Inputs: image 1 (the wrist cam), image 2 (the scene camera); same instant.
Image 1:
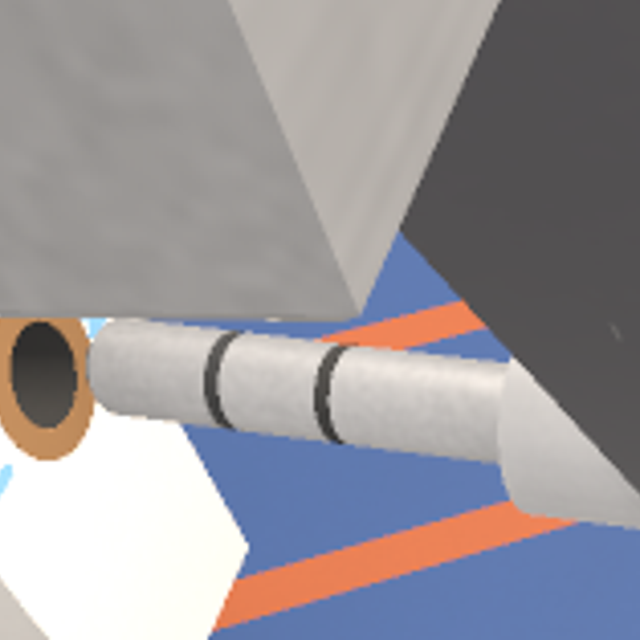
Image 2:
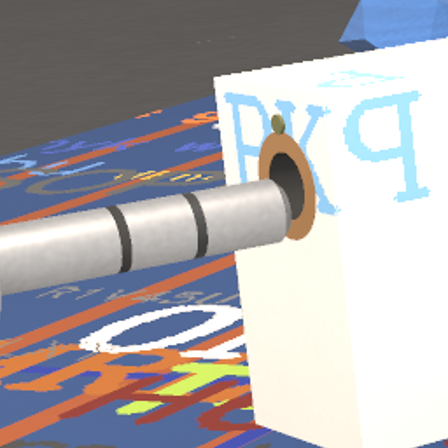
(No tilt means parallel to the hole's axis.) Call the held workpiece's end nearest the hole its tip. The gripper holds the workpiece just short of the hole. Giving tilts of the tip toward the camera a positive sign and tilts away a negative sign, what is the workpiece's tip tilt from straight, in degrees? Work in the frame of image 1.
-5°
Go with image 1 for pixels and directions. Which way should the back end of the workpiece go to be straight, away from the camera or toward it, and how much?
Away from the camera, 5 degrees.
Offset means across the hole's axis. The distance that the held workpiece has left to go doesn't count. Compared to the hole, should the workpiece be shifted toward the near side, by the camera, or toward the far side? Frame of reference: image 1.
Toward the near side, 3.1 mm.
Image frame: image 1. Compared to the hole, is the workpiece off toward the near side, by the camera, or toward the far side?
Toward the far side, 3.1 mm.
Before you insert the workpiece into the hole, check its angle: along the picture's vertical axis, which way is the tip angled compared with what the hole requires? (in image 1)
Up
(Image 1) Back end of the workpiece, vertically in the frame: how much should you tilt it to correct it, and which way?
5°, up
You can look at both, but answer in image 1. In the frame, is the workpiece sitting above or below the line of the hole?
Above
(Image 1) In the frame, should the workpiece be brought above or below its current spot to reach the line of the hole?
Below
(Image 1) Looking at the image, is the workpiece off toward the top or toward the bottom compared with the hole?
It's off toward the top of the image.
